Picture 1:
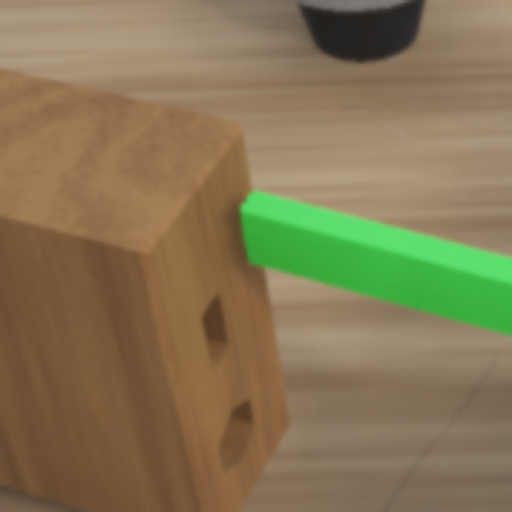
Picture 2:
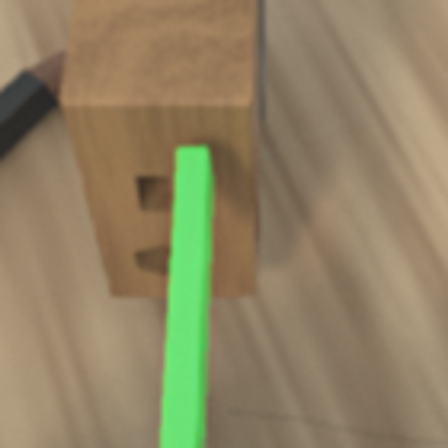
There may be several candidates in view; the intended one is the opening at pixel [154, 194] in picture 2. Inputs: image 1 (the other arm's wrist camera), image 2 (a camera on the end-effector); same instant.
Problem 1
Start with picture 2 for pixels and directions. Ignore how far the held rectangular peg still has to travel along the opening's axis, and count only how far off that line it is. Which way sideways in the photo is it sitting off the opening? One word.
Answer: right
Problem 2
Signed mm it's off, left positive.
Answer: -5.1 mm
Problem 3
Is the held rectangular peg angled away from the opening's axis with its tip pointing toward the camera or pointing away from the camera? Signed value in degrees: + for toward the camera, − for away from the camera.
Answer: +2
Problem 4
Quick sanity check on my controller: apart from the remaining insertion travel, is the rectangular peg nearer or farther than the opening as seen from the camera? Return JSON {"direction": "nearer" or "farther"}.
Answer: {"direction": "nearer"}
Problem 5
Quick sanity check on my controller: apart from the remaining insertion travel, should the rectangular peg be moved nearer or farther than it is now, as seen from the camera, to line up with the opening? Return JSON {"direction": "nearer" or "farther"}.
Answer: {"direction": "farther"}
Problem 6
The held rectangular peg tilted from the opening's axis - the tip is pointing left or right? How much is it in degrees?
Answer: 0°
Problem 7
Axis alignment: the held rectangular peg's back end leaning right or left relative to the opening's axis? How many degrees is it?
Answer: 0°
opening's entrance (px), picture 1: [215, 332]
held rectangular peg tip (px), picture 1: [247, 226]
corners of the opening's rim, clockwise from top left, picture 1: [218, 291], [229, 346], [212, 372], [200, 316]
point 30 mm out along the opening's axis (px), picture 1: [454, 396]
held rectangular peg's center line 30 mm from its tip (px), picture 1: [495, 293]
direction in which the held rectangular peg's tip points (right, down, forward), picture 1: [-0.93, -0.25, 0.26]
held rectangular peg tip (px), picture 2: [196, 162]
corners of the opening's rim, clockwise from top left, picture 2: [134, 175], [168, 175], [173, 212], [140, 212]
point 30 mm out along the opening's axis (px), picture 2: [138, 415]
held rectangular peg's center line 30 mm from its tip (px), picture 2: [185, 401]
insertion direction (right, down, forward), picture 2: [-0.01, -0.80, 0.60]
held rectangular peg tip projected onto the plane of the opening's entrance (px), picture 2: [197, 144]
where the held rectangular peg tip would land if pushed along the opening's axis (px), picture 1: [226, 220]
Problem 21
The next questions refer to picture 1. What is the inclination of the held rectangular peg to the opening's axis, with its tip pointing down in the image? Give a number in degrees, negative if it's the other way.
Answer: -1
